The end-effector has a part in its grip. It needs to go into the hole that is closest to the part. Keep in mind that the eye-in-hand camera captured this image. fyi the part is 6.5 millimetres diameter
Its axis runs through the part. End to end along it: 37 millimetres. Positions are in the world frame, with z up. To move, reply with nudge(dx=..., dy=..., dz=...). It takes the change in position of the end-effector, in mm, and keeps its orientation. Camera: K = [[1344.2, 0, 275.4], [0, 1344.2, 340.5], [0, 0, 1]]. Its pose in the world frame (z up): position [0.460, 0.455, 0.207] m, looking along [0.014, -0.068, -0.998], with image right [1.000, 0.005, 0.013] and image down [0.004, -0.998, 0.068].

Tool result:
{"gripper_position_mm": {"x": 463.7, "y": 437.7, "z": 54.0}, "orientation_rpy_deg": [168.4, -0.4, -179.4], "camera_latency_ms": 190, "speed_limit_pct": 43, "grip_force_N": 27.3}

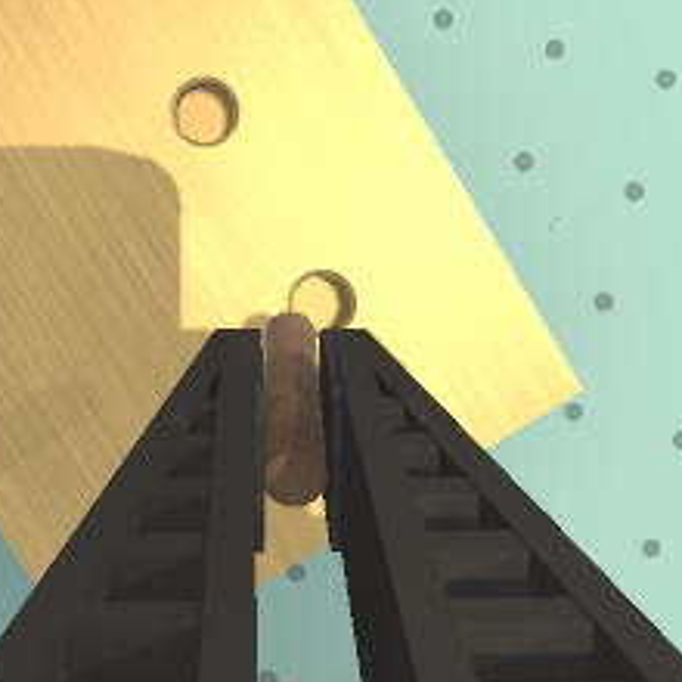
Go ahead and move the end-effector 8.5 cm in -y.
nudge(dx=0.0, dy=-85.0, dz=0.0)
